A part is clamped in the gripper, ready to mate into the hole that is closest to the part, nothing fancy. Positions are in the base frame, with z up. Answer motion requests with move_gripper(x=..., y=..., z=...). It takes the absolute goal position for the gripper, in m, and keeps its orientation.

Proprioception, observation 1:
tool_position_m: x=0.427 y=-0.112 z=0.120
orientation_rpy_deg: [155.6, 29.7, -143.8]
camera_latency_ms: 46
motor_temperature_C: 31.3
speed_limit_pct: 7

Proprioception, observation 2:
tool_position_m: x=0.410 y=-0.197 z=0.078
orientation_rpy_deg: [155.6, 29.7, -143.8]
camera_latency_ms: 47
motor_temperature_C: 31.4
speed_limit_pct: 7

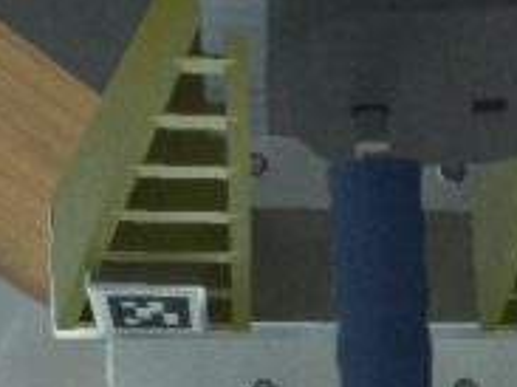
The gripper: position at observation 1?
x=0.427 y=-0.112 z=0.120
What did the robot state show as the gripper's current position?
x=0.410 y=-0.197 z=0.078
